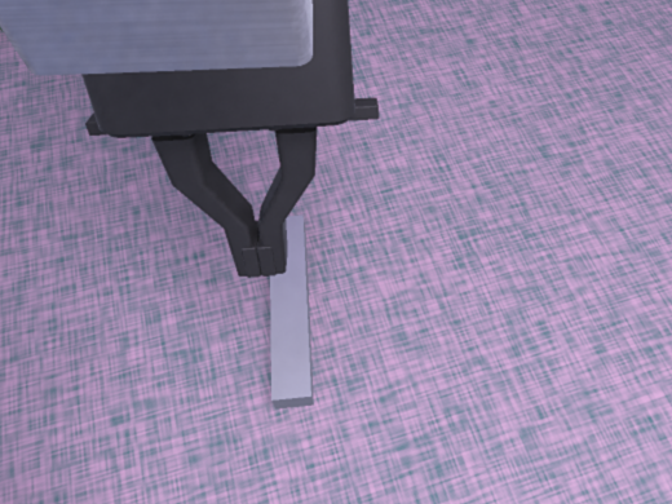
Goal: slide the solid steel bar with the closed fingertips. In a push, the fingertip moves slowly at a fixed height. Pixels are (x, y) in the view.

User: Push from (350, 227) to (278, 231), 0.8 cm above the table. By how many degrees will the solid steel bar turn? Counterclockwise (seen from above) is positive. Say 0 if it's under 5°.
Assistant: 20
